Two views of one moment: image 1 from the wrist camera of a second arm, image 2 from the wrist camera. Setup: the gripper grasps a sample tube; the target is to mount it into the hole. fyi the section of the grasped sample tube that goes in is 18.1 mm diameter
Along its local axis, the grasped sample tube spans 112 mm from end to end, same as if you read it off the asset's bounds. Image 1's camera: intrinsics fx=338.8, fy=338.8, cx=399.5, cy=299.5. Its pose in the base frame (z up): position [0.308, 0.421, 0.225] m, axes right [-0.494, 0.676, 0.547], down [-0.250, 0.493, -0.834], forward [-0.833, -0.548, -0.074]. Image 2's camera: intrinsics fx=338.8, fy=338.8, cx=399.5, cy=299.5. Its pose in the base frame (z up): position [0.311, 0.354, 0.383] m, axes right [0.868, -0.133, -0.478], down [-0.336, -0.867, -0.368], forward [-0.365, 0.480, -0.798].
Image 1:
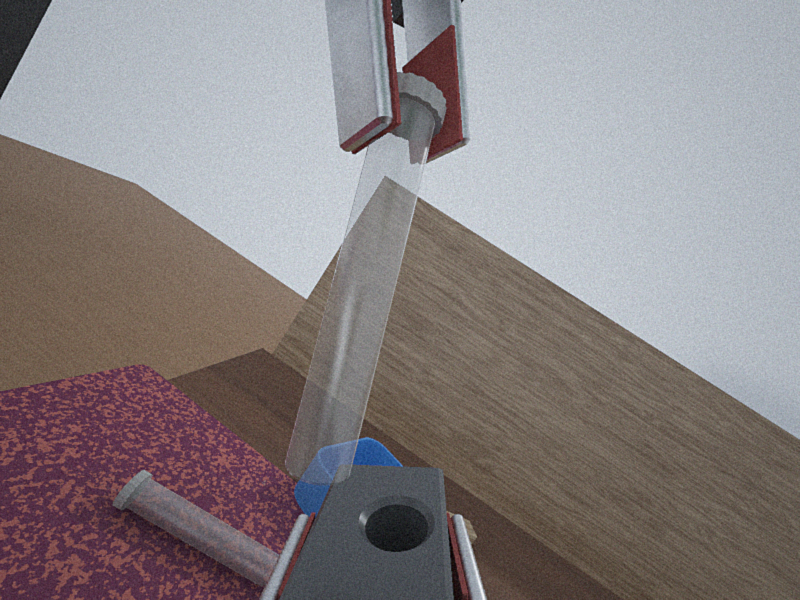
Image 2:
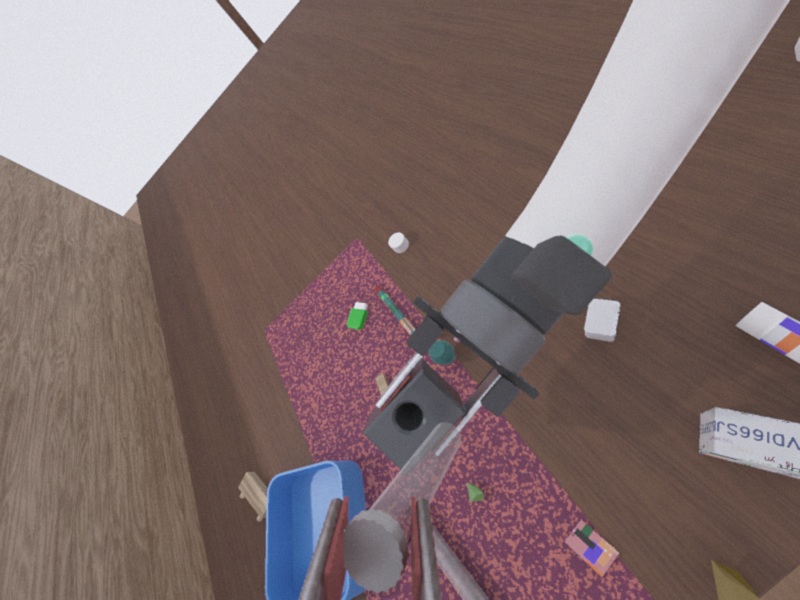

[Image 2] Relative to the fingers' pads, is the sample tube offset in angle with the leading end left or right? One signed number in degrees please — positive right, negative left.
21

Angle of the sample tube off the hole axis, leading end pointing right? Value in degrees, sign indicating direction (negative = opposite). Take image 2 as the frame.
17

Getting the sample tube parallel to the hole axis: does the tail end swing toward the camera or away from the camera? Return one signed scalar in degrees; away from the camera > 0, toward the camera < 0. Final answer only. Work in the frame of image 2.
2

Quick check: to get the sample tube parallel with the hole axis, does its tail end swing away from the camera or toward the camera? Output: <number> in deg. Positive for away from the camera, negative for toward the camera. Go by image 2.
2

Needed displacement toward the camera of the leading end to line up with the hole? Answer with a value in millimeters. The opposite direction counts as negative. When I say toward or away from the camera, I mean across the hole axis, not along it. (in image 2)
5.4

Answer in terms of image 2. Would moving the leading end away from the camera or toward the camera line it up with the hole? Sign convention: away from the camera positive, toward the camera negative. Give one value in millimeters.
-5.4

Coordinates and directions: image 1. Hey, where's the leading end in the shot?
(317, 470)

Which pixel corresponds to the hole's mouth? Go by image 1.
(396, 520)

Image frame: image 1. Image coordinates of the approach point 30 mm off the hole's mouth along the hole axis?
(395, 430)

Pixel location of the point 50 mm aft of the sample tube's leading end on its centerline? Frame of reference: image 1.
(361, 296)

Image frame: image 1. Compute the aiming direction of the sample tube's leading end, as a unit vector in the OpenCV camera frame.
[-0.23, 0.97, -0.09]

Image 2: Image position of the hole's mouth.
(409, 417)

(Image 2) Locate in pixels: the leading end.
(447, 436)

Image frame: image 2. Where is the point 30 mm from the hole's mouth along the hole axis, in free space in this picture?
(407, 432)

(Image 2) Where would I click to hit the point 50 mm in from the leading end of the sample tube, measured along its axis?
(424, 471)

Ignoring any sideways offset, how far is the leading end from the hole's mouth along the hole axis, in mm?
24.7 mm

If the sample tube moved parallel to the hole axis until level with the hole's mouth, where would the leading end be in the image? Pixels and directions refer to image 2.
(444, 423)

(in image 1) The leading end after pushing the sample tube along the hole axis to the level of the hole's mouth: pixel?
(319, 553)

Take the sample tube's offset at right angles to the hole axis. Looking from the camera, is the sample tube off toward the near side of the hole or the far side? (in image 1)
Near side
